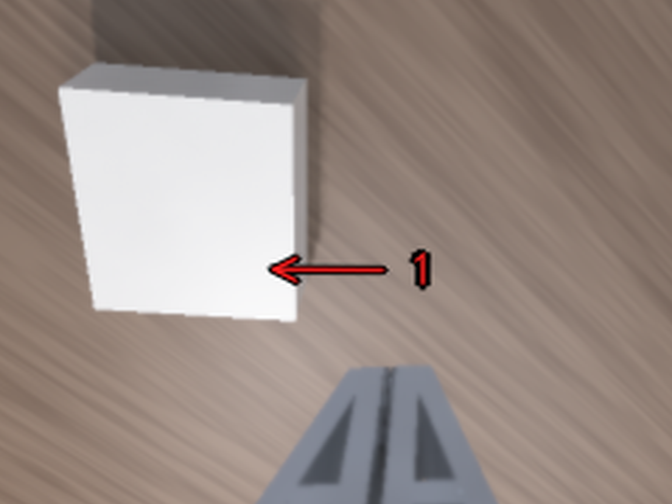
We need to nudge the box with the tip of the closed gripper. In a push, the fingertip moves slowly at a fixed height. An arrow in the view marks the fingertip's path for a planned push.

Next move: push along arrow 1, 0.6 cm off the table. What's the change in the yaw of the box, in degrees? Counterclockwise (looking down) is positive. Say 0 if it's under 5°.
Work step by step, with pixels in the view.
The push goes from [383, 270] to [273, 269].
In the view, it goes mostly left.
The center of mass is at [198, 196]. Projected to the push's height, it's at [204, 186].
The push's line passes below the center of mass.
Pushing left, below the center of mass, turns it clockwise.
Answer: -17
